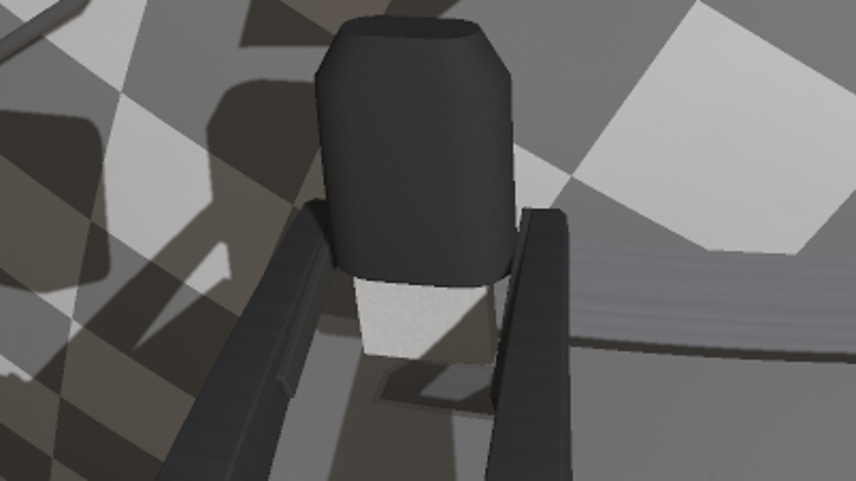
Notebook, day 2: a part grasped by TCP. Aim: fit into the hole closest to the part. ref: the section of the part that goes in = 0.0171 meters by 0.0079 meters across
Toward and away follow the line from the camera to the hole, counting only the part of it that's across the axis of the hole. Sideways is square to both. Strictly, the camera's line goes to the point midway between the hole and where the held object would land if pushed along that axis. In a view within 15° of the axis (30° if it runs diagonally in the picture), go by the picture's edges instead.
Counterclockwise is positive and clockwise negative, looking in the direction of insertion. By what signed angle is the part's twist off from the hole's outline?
+5°
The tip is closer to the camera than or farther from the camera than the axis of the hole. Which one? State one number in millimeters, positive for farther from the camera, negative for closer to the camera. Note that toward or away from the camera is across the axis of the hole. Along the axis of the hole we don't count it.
-3.4
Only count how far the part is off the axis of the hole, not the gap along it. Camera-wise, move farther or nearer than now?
Farther
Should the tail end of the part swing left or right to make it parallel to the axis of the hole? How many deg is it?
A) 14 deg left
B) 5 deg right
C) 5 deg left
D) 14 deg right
C
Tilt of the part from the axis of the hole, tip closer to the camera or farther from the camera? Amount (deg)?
11 deg closer
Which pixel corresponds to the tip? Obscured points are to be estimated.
(434, 344)
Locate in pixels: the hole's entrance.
(444, 386)
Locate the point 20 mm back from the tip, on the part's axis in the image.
(420, 210)
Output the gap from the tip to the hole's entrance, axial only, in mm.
12.0
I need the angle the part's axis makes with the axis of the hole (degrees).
12
